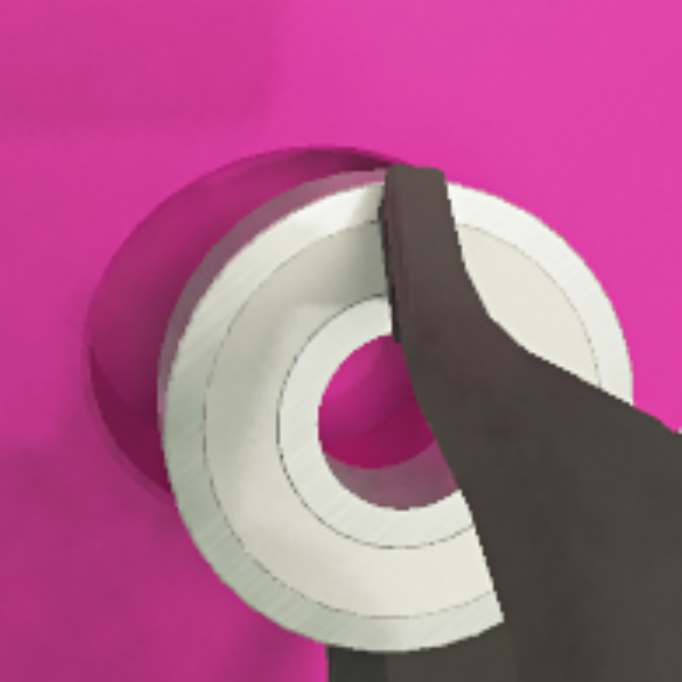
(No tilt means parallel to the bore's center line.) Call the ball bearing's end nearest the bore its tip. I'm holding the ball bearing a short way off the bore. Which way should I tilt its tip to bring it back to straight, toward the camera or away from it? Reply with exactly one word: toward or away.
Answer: toward
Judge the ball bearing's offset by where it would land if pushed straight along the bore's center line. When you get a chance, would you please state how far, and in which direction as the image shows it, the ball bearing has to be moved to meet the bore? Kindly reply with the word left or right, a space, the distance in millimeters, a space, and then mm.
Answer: left 5.7 mm
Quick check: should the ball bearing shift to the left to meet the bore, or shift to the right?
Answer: It should shift to the left.
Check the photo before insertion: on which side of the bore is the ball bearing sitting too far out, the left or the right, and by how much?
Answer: The right, 5.7 mm
